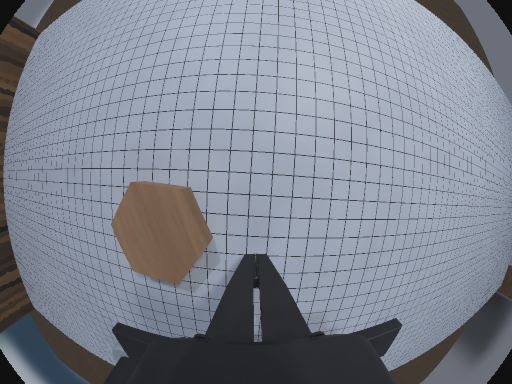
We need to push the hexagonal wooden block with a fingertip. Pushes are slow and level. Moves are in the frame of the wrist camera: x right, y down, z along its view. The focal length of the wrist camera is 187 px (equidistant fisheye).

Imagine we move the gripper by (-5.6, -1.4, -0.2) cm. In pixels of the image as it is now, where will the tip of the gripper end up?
(184, 237)

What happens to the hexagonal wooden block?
It slides along with almost no turn.
